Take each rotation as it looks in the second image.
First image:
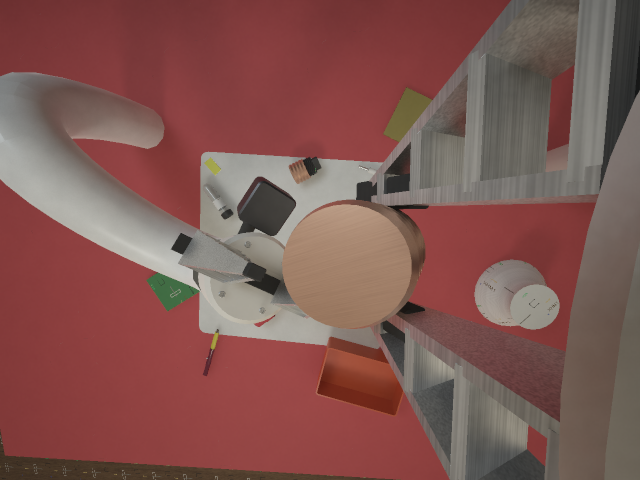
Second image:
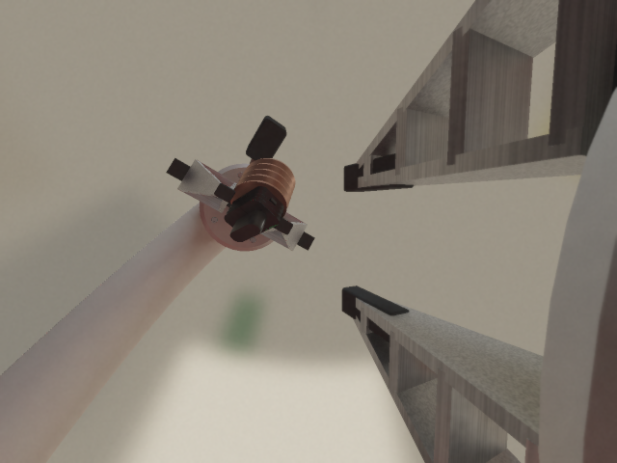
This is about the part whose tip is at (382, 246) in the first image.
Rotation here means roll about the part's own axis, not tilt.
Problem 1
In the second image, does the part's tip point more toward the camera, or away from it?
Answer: toward

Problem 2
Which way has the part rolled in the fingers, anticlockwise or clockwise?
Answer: clockwise

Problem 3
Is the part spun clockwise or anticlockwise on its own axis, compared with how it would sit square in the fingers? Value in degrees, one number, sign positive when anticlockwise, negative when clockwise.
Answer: -18.7
